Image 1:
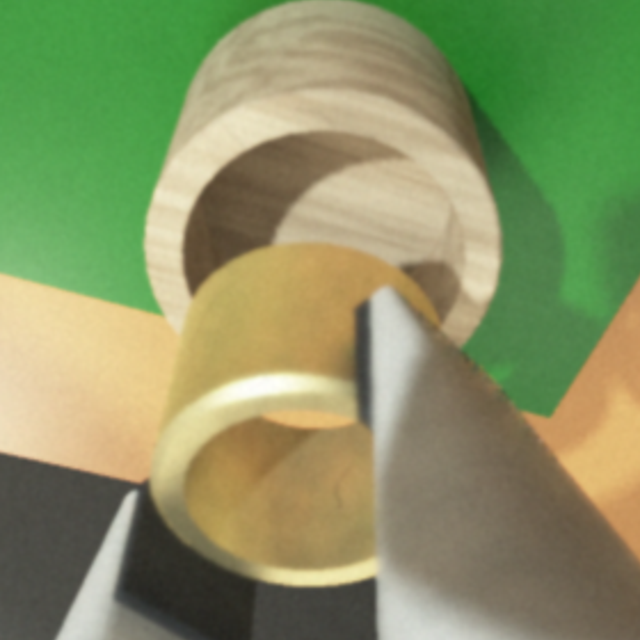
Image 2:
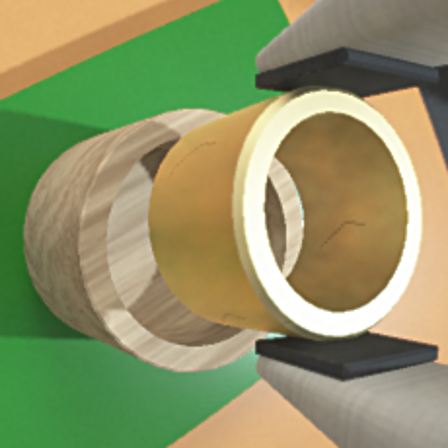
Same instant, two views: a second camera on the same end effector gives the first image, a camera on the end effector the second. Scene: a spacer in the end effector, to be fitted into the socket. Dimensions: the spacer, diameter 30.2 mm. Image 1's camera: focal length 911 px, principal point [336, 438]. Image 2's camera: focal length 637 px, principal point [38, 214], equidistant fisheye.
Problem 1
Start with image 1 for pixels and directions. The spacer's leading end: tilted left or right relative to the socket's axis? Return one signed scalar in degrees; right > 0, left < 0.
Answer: +1
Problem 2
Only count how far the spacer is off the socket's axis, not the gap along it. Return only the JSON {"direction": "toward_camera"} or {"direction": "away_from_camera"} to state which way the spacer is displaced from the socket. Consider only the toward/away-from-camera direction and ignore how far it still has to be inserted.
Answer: {"direction": "away_from_camera"}
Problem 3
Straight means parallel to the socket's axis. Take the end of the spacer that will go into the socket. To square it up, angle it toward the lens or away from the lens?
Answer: Away from the lens
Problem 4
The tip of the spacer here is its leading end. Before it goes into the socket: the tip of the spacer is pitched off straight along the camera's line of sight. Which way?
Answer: Toward the lens
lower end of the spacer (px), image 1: [312, 354]
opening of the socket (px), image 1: [323, 267]
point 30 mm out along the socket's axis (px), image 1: [318, 426]
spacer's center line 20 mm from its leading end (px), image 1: [304, 482]
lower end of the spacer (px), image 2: [241, 221]
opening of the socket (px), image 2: [204, 241]
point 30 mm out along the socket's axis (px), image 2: [326, 246]
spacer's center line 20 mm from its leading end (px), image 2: [331, 212]
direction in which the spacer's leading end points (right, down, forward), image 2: [-0.26, 0.06, 0.96]
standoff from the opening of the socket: 13 mm
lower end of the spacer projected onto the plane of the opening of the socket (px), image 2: [195, 221]
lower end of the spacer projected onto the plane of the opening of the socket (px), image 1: [315, 291]
